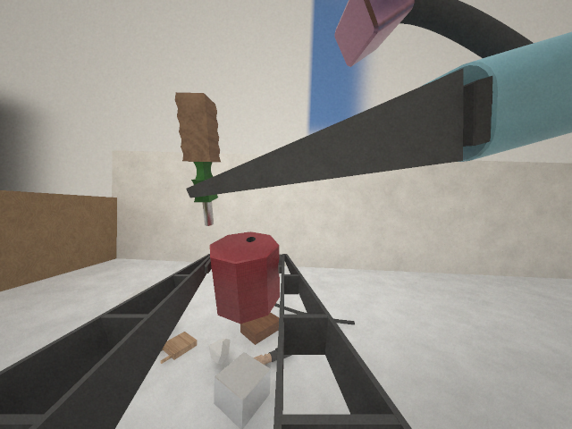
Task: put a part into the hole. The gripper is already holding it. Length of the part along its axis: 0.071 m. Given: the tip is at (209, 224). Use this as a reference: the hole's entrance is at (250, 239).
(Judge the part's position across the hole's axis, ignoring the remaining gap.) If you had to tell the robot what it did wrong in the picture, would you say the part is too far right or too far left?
I'd say it's too far left.
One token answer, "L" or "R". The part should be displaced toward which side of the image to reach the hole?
R
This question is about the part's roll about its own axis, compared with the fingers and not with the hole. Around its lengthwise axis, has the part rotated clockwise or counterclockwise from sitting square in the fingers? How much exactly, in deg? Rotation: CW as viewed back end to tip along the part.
Unclear from this view: somewhere between 29° clockwise and 8° counterclockwise. I'd look again from closer, or from another side.
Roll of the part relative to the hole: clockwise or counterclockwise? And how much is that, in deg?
Can't tell exactly from this view: somewhere between 15° clockwise and 22° counterclockwise. A closer look or another angle would help.
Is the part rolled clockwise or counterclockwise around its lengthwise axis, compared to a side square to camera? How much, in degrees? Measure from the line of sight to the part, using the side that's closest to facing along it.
Can't tell exactly from this view: somewhere between 40° clockwise and 3° clockwise. A closer look or another angle would help.
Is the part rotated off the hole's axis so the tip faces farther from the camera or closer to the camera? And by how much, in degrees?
closer, 1°
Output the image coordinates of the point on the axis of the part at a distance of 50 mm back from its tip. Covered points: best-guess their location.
(201, 140)
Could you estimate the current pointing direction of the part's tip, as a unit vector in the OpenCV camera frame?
[-0.02, 0.97, 0.26]
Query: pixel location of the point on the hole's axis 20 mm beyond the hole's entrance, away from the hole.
(249, 209)
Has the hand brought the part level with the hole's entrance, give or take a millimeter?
no
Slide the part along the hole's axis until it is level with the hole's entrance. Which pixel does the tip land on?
(211, 239)
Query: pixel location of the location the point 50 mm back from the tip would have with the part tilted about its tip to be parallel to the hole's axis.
(199, 140)
